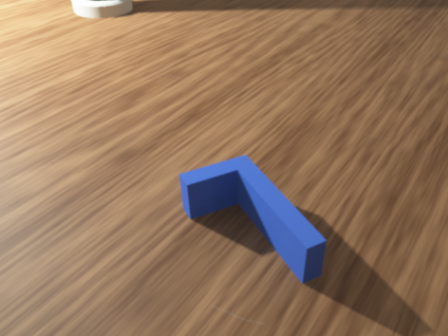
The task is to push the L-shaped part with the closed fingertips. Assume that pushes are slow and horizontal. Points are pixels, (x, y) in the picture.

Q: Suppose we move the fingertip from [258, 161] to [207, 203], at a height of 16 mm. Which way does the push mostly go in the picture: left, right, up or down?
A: left

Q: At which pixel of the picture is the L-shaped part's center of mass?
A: [254, 206]

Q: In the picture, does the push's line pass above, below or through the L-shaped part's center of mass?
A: Above it

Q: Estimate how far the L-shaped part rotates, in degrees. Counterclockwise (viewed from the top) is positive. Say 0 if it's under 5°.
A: 41
